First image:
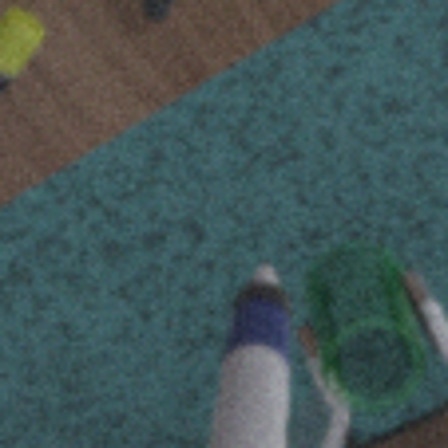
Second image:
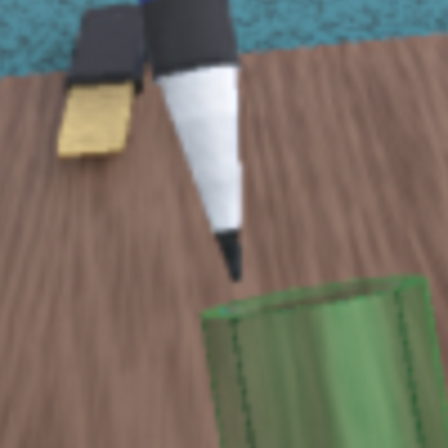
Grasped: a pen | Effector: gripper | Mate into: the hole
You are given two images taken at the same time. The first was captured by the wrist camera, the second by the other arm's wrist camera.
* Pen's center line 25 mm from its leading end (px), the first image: (261, 310)
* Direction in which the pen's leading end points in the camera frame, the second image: [0.19, 0.98, -0.10]
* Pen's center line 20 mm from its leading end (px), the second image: (204, 108)
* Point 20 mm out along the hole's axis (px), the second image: (279, 80)
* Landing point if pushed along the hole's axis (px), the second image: (237, 283)
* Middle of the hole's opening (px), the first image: (373, 366)
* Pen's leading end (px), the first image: (266, 262)
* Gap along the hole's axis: 0.2 mm
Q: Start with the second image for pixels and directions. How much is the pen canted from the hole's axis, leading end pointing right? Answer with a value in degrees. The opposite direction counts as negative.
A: 2.0
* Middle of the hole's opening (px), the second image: (313, 295)
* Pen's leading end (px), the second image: (237, 281)
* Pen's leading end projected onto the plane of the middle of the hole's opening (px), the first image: (266, 261)
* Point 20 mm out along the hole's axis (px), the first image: (384, 414)
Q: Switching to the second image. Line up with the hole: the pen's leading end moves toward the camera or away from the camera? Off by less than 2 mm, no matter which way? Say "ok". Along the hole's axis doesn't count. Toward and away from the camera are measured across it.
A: Toward
